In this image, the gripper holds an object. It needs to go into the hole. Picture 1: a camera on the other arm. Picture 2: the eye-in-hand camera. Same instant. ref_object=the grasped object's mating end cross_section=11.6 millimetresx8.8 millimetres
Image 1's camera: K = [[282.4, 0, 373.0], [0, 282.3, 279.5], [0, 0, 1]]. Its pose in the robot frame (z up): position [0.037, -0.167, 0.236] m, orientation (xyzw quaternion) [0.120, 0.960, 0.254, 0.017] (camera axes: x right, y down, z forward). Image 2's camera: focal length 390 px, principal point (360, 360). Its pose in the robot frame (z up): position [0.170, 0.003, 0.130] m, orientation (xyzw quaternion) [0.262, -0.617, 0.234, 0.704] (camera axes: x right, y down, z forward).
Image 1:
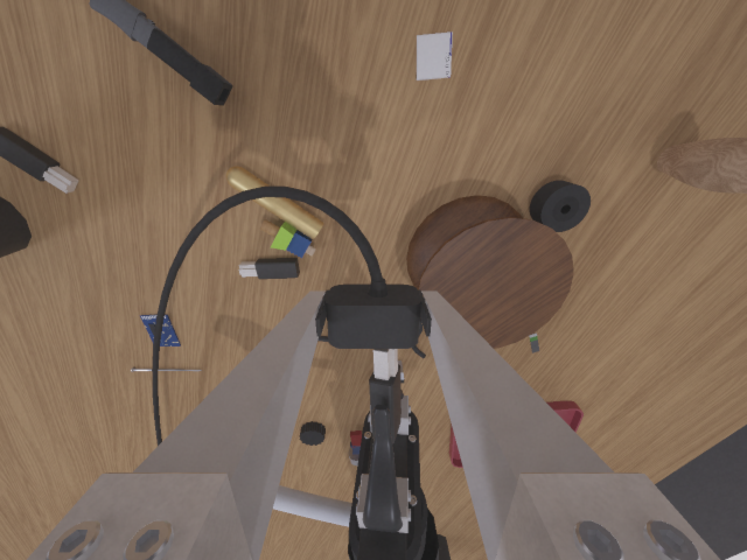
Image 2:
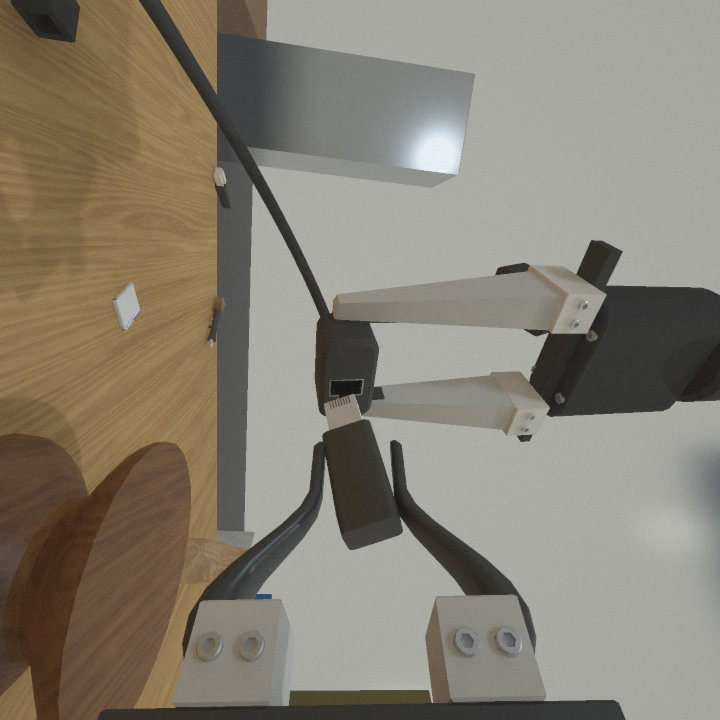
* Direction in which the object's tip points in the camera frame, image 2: [-0.21, -0.61, 0.76]
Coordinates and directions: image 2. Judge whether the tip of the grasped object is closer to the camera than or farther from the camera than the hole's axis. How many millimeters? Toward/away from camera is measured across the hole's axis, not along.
2.3 mm farther
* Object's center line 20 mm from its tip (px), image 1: (385, 380)
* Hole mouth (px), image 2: (346, 387)
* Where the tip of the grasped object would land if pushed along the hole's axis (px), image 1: (384, 333)
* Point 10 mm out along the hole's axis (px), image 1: (377, 355)
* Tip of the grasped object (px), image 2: (341, 404)
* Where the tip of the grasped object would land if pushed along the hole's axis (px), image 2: (339, 393)
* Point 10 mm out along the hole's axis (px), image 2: (350, 405)
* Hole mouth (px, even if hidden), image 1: (377, 336)
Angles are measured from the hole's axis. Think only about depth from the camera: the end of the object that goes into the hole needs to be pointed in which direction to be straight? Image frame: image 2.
Away from the camera
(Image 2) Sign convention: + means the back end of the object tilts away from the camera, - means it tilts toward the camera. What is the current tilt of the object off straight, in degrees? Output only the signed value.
+3
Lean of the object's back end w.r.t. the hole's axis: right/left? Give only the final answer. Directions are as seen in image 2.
Right
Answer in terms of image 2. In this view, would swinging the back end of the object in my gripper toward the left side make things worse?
No
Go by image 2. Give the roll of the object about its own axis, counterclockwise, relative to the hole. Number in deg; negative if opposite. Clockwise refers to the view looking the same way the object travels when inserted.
20
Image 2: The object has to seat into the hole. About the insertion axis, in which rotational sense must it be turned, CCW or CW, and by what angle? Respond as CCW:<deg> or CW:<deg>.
CW:20
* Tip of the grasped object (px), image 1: (384, 344)
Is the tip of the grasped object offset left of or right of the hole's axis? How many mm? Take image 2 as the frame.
3.2 mm left
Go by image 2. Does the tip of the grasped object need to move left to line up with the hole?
No
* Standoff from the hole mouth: 5.8 mm
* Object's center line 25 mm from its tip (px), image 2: (354, 458)
